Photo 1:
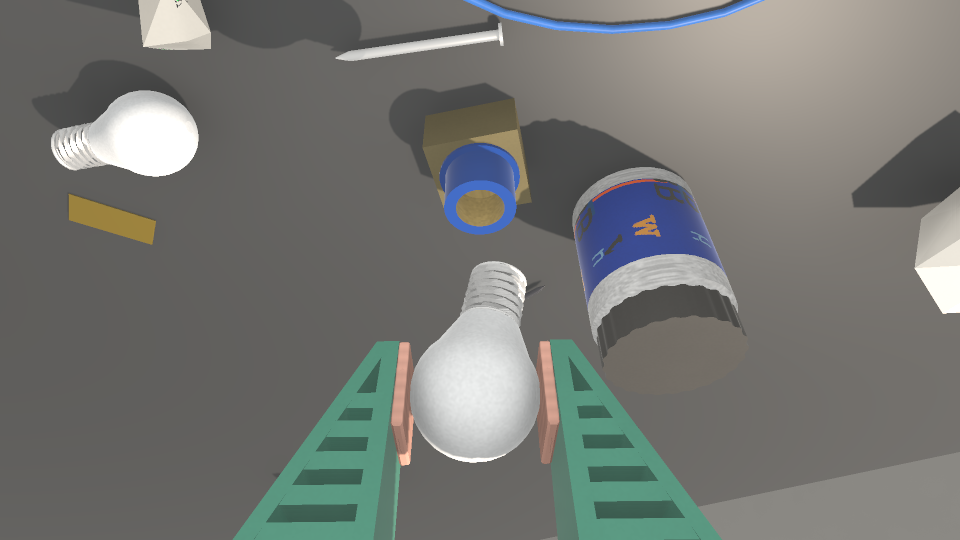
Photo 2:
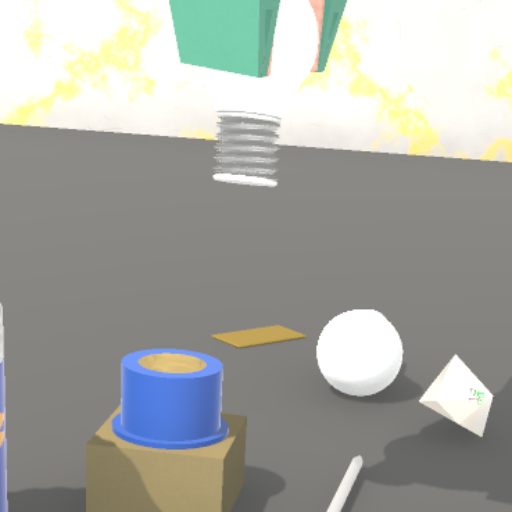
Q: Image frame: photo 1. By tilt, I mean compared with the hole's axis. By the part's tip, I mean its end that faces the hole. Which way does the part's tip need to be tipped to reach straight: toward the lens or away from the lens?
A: Away from the lens, by 4°.
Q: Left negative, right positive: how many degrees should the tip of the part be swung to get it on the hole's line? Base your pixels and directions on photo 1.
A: -11°
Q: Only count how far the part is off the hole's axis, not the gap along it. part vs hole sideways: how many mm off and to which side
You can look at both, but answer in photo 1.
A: 4 mm, right
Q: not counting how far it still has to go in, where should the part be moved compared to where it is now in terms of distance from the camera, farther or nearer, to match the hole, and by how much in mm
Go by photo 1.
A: farther, 17 mm
